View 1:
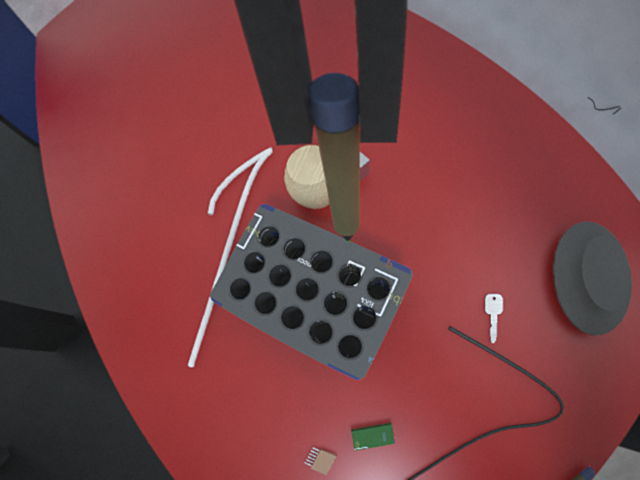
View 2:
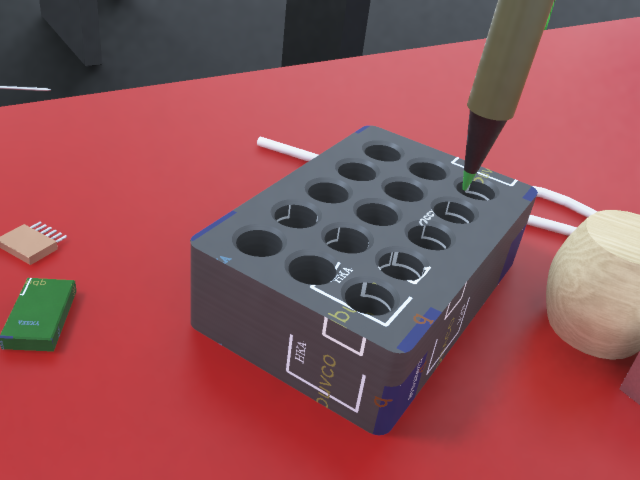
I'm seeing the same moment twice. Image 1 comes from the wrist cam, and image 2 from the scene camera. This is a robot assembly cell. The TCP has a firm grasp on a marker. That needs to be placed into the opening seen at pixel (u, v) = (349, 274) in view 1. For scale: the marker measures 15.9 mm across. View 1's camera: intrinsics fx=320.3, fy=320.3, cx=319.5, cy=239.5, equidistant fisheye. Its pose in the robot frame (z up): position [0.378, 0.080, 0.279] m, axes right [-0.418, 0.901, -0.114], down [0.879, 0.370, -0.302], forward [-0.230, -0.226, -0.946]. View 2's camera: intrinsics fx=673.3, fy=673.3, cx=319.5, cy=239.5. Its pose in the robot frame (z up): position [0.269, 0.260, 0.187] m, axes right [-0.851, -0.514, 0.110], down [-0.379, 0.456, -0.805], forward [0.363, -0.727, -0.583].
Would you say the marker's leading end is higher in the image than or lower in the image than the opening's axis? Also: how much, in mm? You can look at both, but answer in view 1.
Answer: 15.9 mm higher
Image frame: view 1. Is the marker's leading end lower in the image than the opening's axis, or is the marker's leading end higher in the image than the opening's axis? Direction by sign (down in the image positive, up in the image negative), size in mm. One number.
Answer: -15.9
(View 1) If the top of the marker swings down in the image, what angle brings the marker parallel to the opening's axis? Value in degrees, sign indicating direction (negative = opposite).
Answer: 2
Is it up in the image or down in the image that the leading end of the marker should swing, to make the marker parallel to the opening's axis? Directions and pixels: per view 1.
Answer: Up
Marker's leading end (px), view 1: (348, 241)
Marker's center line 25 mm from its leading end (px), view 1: (347, 228)
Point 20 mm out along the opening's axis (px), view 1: (349, 268)
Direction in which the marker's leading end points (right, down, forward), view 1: [0.11, 0.34, 0.93]
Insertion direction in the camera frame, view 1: [0.11, 0.30, 0.95]
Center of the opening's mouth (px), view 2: (402, 262)
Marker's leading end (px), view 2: (464, 189)
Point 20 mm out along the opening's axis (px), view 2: (411, 221)
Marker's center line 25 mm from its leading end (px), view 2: (484, 127)
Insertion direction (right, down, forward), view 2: [-0.11, 0.80, 0.58]
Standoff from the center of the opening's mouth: 37.2 mm
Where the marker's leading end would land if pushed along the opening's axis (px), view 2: (442, 269)
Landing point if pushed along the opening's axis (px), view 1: (349, 255)
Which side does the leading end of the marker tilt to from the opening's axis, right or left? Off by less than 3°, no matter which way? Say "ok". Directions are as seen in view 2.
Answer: ok
